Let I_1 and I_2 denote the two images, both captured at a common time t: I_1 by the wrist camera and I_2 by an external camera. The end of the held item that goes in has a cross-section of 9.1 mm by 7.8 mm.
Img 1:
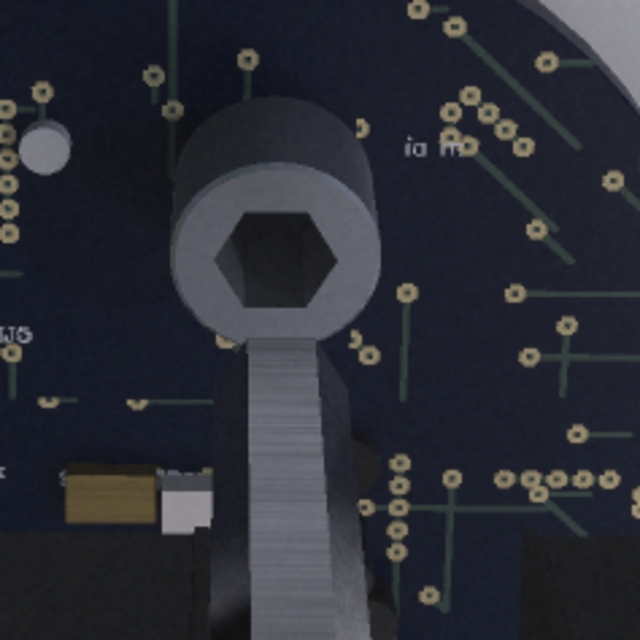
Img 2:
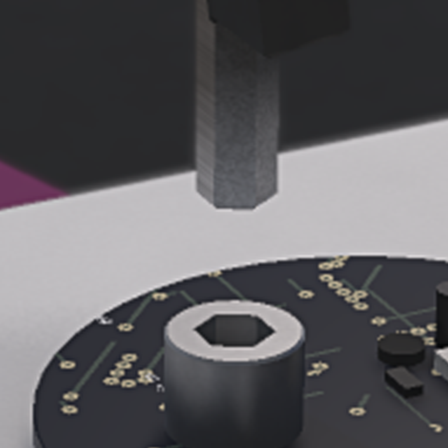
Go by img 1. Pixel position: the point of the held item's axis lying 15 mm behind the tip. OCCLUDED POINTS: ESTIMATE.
[285, 520]

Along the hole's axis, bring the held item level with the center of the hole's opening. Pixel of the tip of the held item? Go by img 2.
[235, 330]

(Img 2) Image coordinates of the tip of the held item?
[236, 196]

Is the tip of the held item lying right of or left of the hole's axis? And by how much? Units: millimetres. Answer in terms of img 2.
0 mm

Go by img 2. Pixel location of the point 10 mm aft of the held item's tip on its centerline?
[237, 113]

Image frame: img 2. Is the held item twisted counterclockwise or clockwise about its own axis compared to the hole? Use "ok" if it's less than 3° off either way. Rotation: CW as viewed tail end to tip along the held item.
ok

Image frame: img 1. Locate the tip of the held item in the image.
[280, 384]

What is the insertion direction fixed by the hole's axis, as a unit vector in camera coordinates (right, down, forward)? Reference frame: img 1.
[0.00, -0.31, 0.95]

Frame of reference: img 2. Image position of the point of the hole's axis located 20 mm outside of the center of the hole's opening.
[236, 168]

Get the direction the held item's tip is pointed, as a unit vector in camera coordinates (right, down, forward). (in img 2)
[0.03, 0.87, 0.49]

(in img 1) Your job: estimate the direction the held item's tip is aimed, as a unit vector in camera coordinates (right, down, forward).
[0.00, -0.31, 0.95]

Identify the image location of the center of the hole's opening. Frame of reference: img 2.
[234, 330]

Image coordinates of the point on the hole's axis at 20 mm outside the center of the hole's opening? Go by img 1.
[281, 412]

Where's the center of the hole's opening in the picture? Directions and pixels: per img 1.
[275, 260]

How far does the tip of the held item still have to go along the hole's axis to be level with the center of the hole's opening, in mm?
17 mm

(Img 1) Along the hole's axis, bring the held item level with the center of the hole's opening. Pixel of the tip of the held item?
[275, 261]

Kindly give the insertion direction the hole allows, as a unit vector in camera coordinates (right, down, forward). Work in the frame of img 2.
[0.02, 0.87, 0.49]
